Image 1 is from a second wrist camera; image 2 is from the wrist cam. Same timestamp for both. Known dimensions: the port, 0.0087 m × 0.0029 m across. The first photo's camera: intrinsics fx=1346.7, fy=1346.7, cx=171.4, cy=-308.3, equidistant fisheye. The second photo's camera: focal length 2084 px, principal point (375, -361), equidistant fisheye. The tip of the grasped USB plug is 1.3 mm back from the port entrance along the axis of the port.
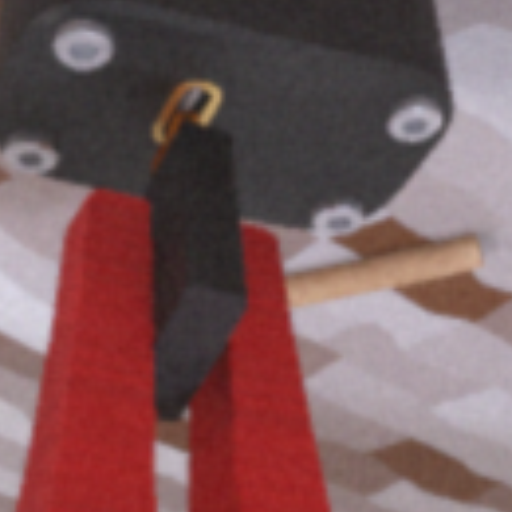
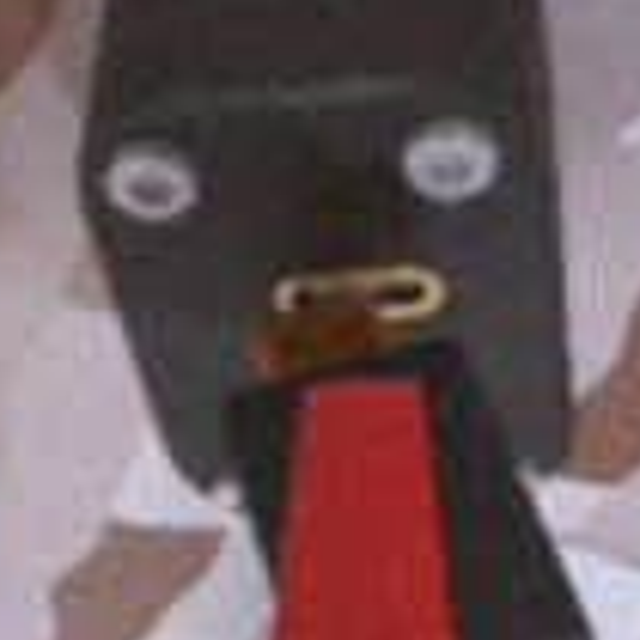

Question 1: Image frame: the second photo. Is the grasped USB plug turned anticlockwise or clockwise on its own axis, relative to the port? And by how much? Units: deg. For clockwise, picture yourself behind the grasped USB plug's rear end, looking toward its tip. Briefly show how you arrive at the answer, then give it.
Across its tip, its midline runs from (246, 330) to (373, 297)
Matched to the port, that would run from (246, 332) to (372, 294)
So it's rolled about 3° clockwise
Answer: Clockwise, 3°
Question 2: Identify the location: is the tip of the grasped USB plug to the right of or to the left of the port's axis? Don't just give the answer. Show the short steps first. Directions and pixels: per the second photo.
Tip at (310, 313), port at (358, 295)
Gap along the axis ≈ 1.3 mm
Pushed straight in, it lands at (310, 297)
Its miss has a component of 47.8 px to the left
Scale that way ≈ 16.04 px/mm
Offset = 47.8 / 16.04 = 3.0 mm
Answer: Left
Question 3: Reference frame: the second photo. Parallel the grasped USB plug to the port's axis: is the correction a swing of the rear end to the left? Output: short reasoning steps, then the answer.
Tip at (310, 313)
10 mm back along its center line: (353, 425)
If it were straight, that would be at (303, 442)
The difference has a component of 48.7 px to the right
At about 17.08 px/mm, that's 48.7 / 17.08 = 2.9 mm
Its rear end leans asin(2.9 / 10) = 17° that way, so its tip points to the left
Answer: Yes
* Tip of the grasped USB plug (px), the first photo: (174, 142)
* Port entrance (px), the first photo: (186, 114)
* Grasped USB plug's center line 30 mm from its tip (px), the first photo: (183, 349)
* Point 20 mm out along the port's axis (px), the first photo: (187, 289)
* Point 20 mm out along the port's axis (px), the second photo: (351, 563)
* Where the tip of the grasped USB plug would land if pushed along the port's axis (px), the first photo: (174, 132)
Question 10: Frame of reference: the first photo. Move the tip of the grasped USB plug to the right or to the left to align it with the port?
Right
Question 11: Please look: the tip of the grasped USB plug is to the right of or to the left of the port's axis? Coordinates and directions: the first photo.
Left
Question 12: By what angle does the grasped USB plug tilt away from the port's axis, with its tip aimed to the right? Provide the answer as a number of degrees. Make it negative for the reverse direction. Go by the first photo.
-1
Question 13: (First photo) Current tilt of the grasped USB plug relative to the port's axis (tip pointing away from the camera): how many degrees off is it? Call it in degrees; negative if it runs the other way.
18
